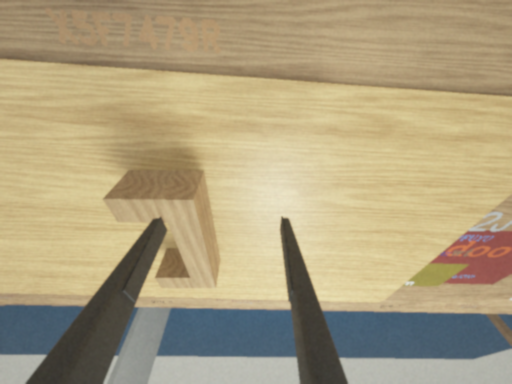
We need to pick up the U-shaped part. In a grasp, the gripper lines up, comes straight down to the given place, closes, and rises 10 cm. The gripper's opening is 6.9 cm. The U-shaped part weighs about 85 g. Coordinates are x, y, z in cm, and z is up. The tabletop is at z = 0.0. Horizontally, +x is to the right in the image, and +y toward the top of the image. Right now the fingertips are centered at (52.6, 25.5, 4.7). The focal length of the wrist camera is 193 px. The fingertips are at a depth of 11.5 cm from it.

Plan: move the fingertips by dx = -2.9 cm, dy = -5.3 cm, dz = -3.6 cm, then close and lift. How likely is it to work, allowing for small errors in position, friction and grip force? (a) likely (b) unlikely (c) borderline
a

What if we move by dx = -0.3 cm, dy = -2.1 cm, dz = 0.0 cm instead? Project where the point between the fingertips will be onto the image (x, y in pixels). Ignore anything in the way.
(220, 243)

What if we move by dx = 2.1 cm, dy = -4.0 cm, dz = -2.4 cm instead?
(256, 232)

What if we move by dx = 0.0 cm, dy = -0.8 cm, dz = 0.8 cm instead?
(222, 243)

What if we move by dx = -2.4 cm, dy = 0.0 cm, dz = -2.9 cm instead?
(194, 192)

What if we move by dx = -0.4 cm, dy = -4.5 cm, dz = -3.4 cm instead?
(228, 227)

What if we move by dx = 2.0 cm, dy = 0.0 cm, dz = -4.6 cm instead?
(255, 178)
